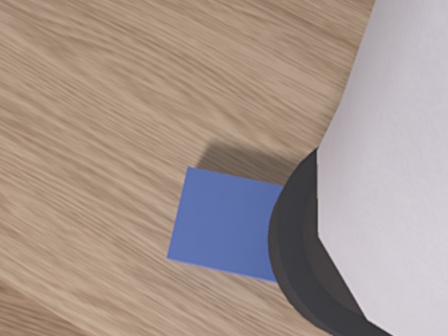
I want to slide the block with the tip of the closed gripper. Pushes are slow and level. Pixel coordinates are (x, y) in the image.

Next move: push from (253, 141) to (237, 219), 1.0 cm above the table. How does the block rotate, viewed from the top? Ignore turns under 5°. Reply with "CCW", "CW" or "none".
none
